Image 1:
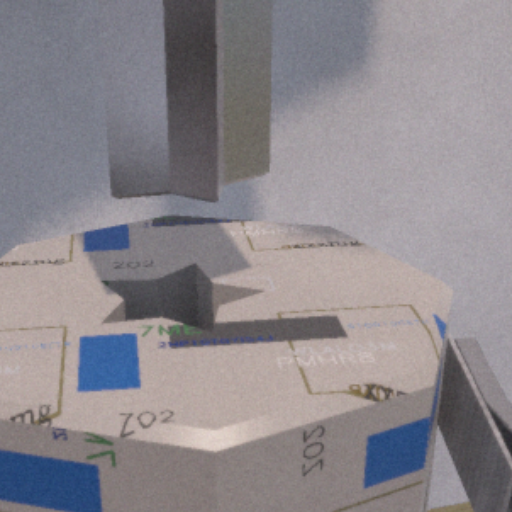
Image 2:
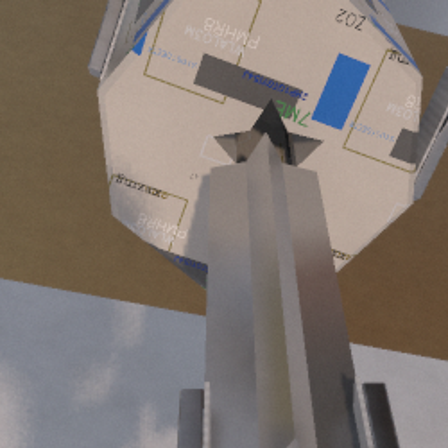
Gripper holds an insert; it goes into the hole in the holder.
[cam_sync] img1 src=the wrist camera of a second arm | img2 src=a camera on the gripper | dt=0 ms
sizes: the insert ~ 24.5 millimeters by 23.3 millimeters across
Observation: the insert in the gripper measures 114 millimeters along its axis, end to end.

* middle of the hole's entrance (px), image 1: (174, 296)
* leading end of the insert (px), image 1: (182, 180)
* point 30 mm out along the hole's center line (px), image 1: (167, 96)
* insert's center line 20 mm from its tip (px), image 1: (177, 34)
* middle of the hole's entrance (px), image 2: (267, 156)
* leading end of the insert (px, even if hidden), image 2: (262, 185)
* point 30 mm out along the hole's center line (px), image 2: (272, 208)
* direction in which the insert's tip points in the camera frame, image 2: [-0.01, -0.60, 0.80]
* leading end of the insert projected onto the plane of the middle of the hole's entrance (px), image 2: (260, 155)
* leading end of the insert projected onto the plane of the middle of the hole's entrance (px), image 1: (185, 294)
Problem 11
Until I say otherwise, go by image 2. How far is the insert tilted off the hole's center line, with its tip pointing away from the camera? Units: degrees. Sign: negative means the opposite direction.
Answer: 0
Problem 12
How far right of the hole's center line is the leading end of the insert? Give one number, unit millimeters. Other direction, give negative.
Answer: -2
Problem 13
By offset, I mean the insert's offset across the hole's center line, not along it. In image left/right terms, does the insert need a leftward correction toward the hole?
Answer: No
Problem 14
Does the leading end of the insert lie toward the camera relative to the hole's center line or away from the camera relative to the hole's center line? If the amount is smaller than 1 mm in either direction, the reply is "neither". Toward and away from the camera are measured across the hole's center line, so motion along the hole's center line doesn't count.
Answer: neither
